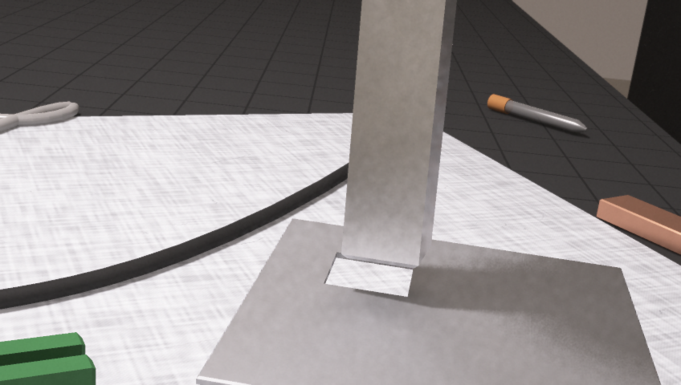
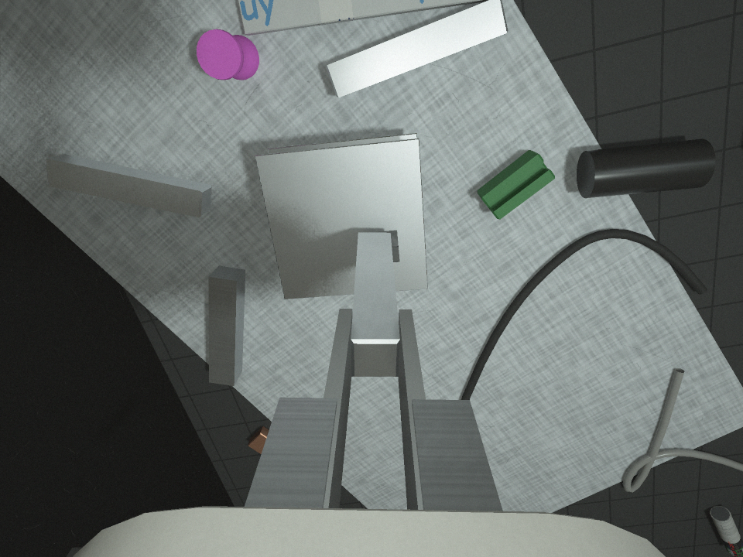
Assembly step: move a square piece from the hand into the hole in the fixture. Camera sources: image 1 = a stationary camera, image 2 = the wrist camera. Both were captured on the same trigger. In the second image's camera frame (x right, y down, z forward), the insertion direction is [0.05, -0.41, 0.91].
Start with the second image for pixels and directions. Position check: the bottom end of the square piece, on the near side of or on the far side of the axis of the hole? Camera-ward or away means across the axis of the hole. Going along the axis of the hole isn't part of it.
near side

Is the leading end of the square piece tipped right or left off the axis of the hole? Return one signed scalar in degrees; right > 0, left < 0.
-3

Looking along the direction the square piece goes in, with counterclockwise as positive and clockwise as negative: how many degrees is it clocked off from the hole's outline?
-6°

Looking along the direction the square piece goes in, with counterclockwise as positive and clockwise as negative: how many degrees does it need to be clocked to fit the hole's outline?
6°

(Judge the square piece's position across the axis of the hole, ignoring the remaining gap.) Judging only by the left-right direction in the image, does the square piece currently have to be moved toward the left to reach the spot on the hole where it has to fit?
No

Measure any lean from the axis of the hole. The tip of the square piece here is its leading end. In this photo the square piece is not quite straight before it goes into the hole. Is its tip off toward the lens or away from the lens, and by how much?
Toward the lens, 5°

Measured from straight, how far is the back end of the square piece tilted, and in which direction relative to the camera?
5°, away from the camera
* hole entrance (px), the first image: (370, 273)
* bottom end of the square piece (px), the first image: (387, 254)
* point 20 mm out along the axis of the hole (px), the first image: (380, 193)
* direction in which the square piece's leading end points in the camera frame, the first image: [-0.08, 0.97, 0.23]
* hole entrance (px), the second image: (381, 247)
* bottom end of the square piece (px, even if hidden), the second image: (374, 246)
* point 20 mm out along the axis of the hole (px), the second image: (380, 260)
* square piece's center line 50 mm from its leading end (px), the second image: (374, 294)
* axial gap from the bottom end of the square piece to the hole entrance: 7.0 mm
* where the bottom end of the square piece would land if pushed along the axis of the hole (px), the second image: (374, 242)
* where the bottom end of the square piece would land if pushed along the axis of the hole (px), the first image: (383, 281)

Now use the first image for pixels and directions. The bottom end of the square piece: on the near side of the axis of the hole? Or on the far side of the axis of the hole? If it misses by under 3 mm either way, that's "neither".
near side

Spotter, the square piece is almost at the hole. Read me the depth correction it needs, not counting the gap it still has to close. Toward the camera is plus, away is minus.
-3.8 mm
